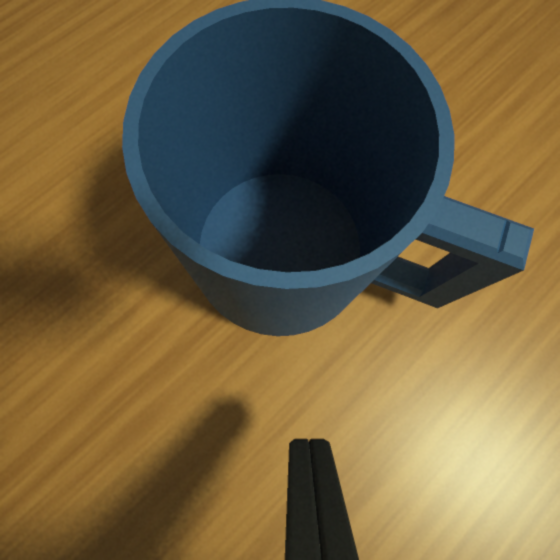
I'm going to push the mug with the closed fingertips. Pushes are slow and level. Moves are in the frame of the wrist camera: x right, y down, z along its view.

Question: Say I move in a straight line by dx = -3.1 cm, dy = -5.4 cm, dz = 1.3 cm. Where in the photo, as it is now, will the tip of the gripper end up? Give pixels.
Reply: (209, 261)

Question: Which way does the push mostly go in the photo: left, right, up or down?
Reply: up

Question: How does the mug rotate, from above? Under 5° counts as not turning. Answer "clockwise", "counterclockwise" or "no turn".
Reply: clockwise

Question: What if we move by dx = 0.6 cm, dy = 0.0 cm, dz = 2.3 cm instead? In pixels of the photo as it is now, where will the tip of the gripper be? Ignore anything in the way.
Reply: (321, 420)

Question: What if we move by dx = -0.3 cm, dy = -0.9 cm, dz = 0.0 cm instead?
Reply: (298, 417)

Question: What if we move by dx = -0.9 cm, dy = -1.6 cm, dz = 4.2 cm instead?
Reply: (277, 362)
